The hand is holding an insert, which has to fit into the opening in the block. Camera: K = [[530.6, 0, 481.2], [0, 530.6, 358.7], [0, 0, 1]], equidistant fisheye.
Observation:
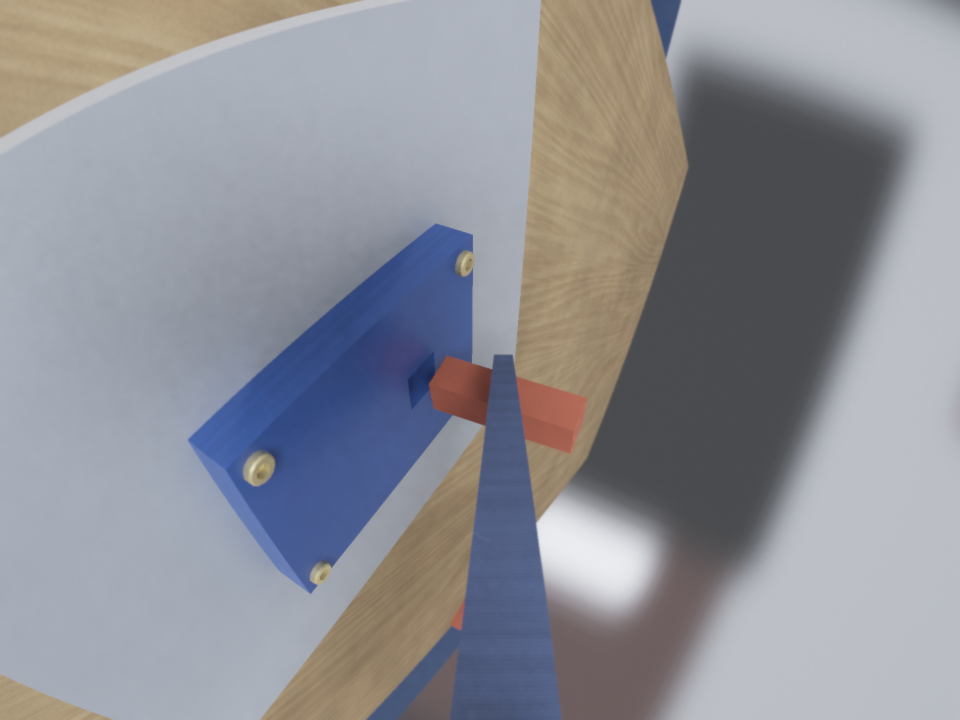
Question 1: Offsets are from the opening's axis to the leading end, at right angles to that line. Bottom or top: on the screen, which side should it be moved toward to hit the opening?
bottom

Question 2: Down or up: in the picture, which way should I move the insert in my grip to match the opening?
down

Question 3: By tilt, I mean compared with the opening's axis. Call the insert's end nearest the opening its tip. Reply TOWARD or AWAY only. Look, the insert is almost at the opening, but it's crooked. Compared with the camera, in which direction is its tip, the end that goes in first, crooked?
TOWARD

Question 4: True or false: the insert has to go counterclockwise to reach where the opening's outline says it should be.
False.

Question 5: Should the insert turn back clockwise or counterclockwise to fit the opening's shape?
clockwise

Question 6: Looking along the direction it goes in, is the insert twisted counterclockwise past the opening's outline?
Yes.

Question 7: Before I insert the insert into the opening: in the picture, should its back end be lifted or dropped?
Dropped

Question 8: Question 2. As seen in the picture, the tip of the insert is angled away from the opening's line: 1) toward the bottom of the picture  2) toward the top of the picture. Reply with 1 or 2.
1

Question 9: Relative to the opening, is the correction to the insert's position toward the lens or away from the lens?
Toward the lens
